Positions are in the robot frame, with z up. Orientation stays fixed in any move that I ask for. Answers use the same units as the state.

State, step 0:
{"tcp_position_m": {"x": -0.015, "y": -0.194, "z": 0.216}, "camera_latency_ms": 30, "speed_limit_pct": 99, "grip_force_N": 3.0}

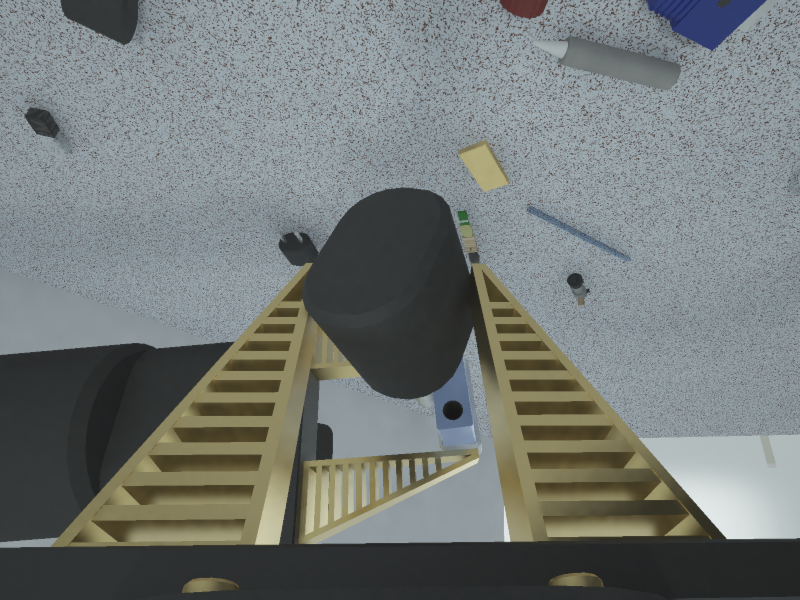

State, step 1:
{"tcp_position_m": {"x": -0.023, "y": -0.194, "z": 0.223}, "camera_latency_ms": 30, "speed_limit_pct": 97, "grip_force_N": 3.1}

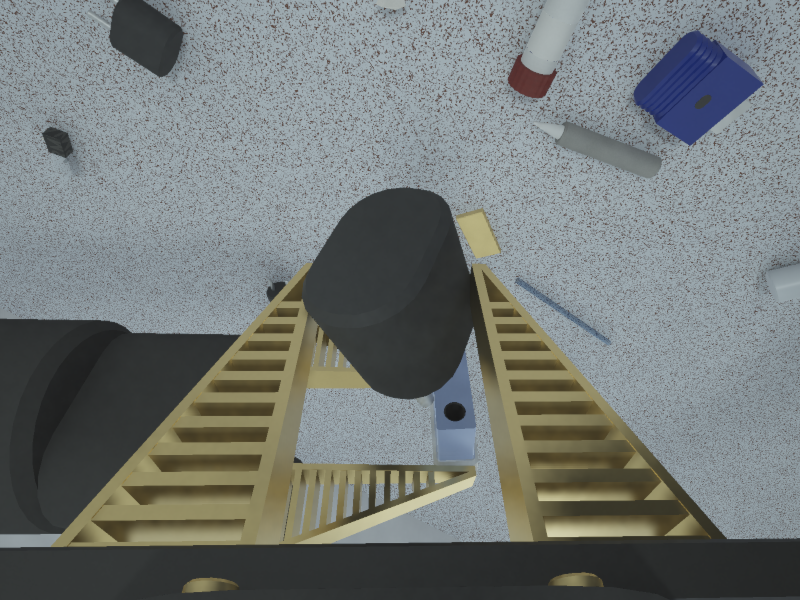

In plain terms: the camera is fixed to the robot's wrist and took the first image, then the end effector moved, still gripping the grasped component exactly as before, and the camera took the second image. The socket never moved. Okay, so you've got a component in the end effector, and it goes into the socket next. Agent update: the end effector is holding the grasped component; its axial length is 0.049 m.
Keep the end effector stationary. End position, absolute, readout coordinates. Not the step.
{"x": -0.023, "y": -0.194, "z": 0.223}
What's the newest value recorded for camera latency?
30 ms
